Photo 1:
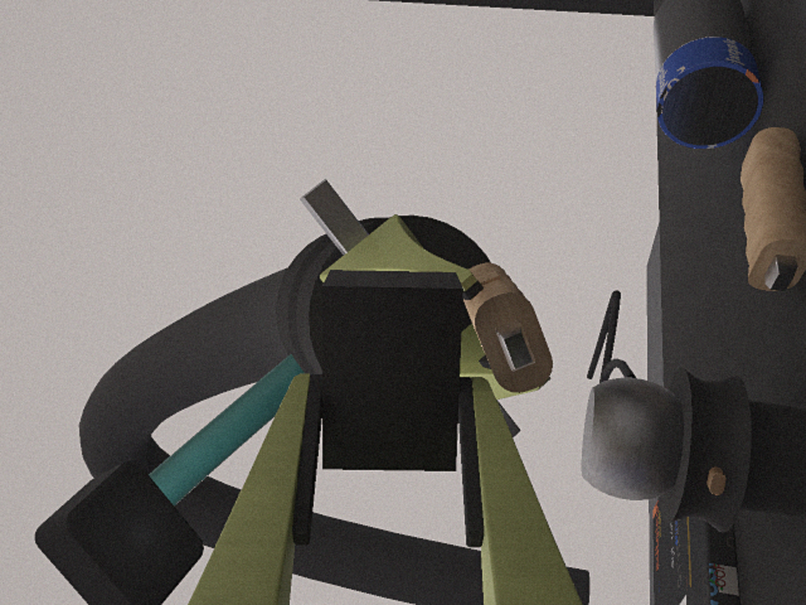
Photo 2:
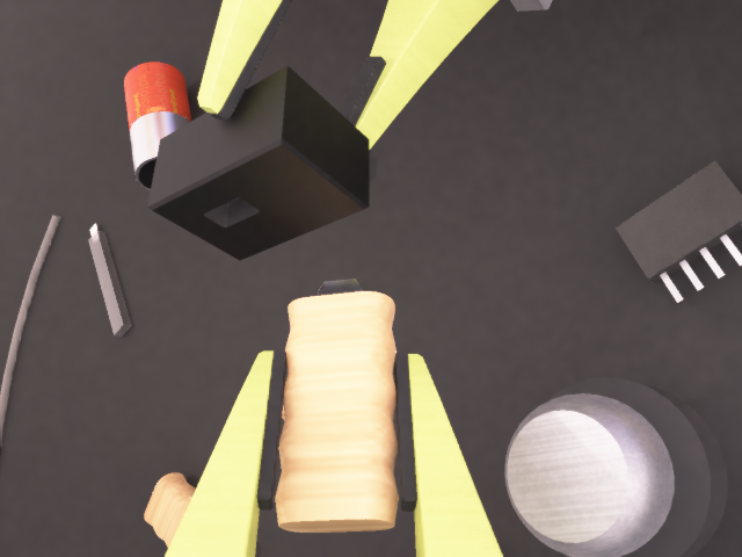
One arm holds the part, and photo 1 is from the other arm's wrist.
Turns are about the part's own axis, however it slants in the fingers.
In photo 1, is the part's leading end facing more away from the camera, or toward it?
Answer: Toward

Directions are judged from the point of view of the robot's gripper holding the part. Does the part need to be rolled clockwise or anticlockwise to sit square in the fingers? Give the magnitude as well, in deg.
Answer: Clockwise, 15°

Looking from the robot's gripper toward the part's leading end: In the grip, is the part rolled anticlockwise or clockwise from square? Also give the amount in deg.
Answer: Anticlockwise, 15°

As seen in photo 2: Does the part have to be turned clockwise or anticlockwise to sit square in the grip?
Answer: Clockwise

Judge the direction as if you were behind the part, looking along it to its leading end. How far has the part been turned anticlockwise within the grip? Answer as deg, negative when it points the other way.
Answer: 15

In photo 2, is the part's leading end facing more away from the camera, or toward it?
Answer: Away
